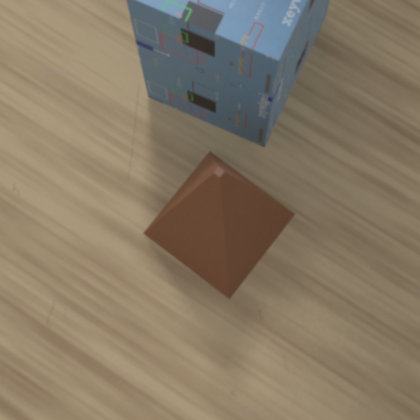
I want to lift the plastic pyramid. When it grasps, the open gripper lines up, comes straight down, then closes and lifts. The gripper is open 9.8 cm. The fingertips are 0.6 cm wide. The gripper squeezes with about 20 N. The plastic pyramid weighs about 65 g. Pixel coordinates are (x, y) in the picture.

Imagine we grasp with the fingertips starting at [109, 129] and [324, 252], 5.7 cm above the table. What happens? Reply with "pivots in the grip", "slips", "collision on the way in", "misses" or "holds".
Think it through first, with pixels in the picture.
Way in: clear.
The fingers overlap it by 2.4 cm from their tips.
Width at the pads: 1.7 cm
Once gripped, the pads press on it about 15° from head-on.
Weight: about 65 g
Center of mass: [219, 212], 0.1 cm horizontally from the middle of where it's gripped
The pads can hold that.
Answer: holds
